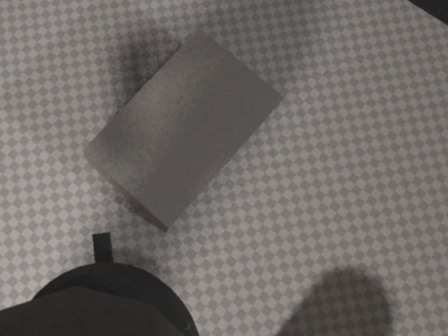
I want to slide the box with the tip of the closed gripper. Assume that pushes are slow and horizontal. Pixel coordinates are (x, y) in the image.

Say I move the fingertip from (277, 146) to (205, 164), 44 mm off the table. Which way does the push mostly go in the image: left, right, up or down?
left

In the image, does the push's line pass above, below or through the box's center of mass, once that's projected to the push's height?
Below it

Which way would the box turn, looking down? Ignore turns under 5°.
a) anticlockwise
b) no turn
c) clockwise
c
